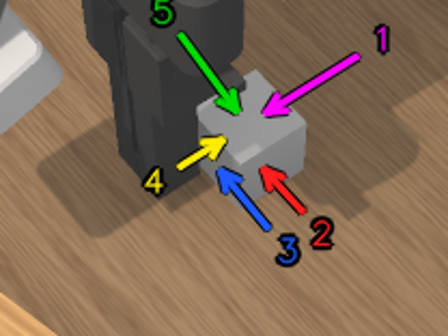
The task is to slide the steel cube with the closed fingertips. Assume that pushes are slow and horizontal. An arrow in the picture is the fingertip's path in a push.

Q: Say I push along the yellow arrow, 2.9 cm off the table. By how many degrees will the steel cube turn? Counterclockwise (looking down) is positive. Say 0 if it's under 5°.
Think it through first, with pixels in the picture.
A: The push goes from (180, 166) to (222, 140).
In the picture, it goes mostly right.
The center of mass is at (247, 140). Projected to the push's height, it's at (248, 125).
The push's line passes through the center of mass.
Pushing right, through the center of mass, slides it with almost no turn.
Answer: 0
